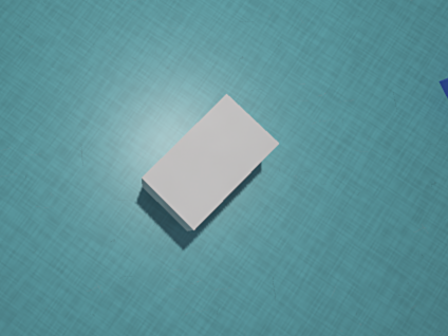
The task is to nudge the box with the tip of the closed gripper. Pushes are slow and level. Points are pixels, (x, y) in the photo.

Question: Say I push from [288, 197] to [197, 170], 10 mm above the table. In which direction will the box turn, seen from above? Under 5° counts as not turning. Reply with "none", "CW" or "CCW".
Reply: none
